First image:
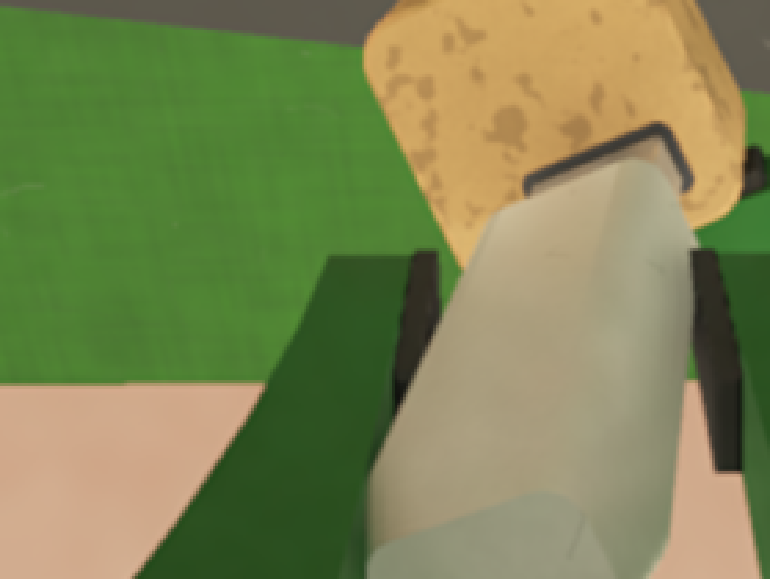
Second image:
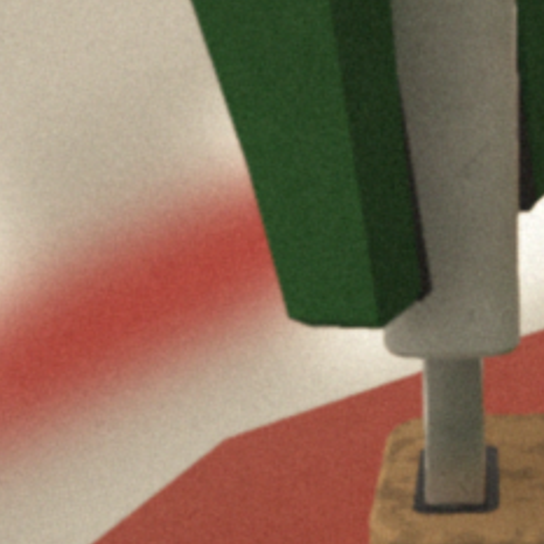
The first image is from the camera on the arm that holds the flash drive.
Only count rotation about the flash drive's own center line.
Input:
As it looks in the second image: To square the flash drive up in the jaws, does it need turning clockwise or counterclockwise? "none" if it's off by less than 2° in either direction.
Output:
Clockwise
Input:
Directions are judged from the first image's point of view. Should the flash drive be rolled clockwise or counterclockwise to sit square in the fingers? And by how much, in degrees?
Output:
25° clockwise
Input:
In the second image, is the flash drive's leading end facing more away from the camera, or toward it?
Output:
Away
